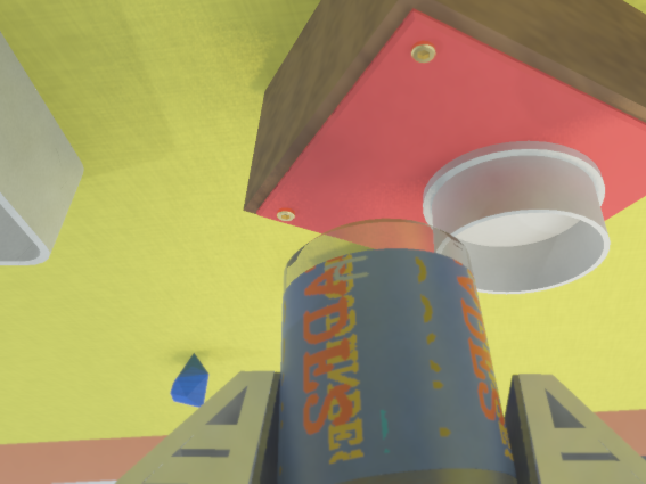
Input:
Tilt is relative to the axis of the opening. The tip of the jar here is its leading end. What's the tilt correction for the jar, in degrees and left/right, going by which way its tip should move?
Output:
5.3° right
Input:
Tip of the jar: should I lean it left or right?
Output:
Right.
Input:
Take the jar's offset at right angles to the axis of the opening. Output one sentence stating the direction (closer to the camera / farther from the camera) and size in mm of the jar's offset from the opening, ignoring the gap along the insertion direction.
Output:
The jar is 25.5 mm closer to the camera.
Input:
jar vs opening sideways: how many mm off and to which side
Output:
27.0 mm, left
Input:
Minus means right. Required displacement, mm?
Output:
-27.0 mm
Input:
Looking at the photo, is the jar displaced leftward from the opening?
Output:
Yes
